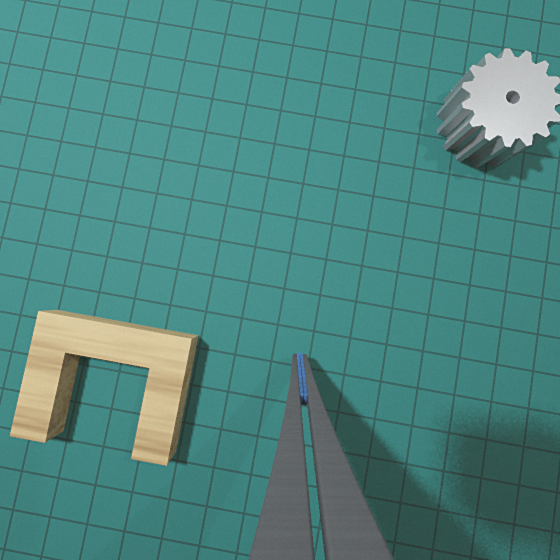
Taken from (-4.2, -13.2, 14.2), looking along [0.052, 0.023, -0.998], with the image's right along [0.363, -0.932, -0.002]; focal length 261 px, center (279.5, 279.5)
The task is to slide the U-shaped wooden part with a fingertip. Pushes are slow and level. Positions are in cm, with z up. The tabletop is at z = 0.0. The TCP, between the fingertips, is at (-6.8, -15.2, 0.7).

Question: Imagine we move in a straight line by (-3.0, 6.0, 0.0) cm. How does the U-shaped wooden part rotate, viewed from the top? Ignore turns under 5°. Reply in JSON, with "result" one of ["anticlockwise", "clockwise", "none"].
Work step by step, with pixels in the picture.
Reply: The push goes from (299, 357) to (168, 369).
In the picture, it goes mostly left.
The center of mass is at (111, 372).
The push's line passes through the center of mass.
Pushing left, through the center of mass, slides it with almost no turn.
Answer: {"result": "none"}
